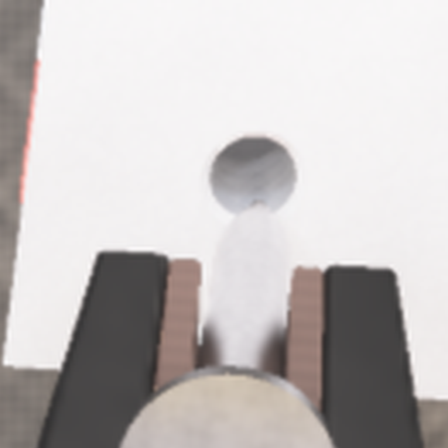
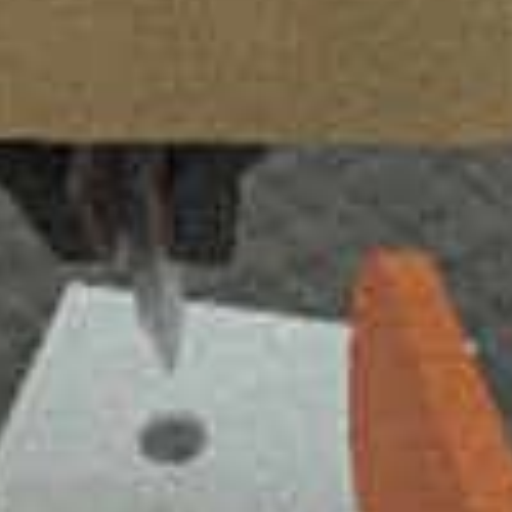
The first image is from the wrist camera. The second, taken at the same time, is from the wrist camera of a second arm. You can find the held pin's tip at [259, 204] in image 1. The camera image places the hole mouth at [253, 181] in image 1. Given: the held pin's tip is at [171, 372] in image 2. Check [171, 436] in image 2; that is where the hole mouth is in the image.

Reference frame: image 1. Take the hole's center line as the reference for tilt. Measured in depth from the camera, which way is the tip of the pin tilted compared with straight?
Away from the camera

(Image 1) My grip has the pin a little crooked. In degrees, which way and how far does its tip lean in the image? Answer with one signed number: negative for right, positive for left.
-6°

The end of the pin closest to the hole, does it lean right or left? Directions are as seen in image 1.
It leans right.

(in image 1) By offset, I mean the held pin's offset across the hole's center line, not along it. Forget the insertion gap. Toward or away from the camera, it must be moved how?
Away from the camera

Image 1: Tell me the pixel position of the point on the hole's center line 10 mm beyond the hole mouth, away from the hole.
[261, 234]

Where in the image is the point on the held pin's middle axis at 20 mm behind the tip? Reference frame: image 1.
[245, 322]

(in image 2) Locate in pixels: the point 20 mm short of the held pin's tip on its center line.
[148, 232]

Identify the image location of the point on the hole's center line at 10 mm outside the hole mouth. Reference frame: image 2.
[169, 372]

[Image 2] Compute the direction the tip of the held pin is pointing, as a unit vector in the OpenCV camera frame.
[0.15, 0.82, 0.55]

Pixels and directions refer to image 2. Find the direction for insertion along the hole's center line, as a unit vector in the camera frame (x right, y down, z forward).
[0.05, 0.79, 0.61]

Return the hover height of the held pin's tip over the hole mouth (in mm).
8 mm

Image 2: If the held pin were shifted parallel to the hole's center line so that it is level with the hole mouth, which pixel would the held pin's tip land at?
[172, 425]

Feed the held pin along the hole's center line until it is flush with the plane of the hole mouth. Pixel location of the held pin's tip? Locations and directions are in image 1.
[253, 161]
